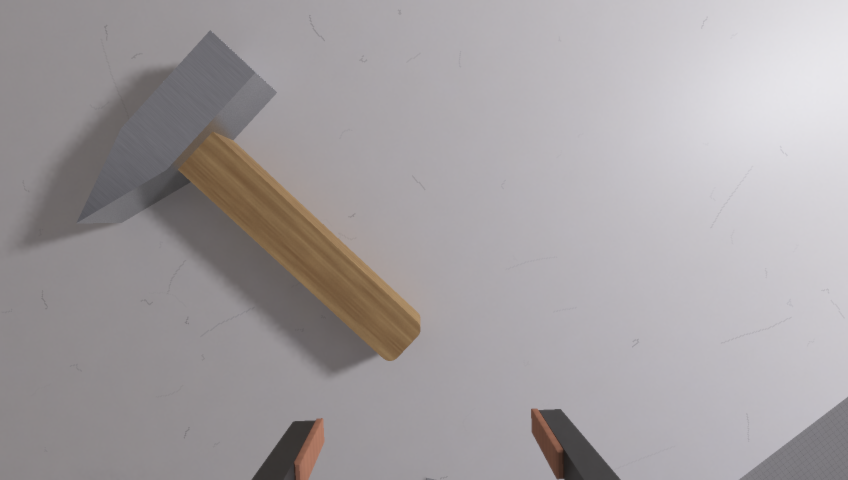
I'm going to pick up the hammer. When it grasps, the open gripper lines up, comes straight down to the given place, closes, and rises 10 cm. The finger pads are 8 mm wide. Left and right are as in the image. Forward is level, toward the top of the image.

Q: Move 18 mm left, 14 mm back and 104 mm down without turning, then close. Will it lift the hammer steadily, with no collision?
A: No

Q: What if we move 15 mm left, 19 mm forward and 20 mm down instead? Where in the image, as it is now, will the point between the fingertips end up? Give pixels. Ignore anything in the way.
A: [383, 342]

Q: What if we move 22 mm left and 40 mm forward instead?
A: [353, 291]

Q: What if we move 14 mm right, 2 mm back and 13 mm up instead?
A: [479, 456]

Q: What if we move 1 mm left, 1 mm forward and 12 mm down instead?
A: [422, 402]

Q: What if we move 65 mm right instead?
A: [644, 423]

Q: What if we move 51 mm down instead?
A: [425, 363]

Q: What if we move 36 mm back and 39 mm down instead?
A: [425, 461]

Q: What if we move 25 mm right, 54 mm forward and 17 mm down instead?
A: [499, 241]
